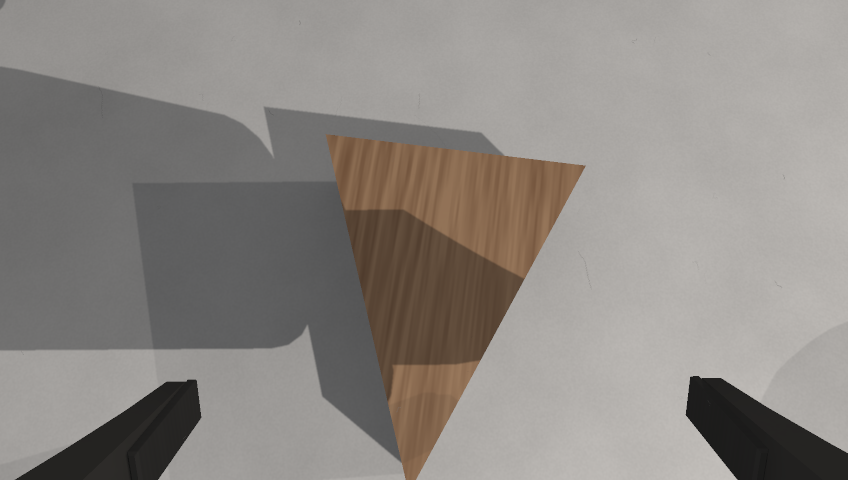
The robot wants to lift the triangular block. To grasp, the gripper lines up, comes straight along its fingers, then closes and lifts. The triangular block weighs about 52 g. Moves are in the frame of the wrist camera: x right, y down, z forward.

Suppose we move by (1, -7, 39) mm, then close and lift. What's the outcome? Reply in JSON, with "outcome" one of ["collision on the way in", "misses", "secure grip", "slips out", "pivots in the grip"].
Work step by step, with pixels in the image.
Open fingertips: (263, 326) and (617, 323)
Their height above the table: 19 mm
Way in: clear.
The fingers overlap it by 18 mm from their tips.
Width at the pads: 32 mm
Once gripped, the pads press on it about 20° from head-on.
Weight: about 52 g
Center of mass: (439, 267)
The pads can hold that.
Answer: {"outcome": "secure grip"}

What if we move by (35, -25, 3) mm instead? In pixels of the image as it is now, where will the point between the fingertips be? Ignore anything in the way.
(625, 262)

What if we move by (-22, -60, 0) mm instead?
(320, 70)
